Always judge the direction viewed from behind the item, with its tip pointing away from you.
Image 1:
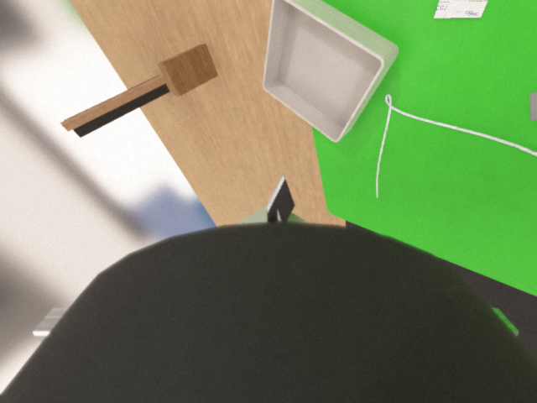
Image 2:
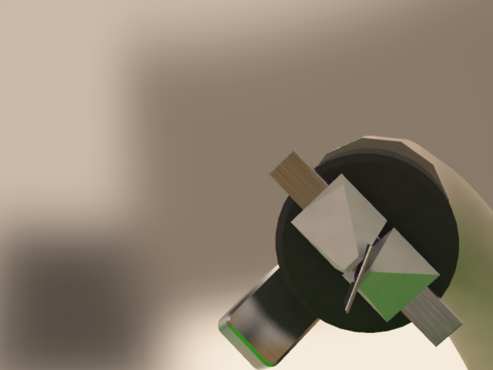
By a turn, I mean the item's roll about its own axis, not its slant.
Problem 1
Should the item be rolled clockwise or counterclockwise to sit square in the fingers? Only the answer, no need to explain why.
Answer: counterclockwise
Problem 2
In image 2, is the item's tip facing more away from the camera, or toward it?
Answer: toward
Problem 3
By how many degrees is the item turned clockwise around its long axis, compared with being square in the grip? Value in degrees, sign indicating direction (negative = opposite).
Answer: 25
